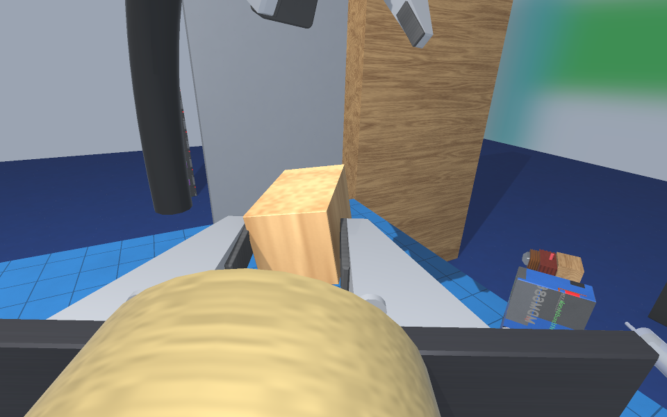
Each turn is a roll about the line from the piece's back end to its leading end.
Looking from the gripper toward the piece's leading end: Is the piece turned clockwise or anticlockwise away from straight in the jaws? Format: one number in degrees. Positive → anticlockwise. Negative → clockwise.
10
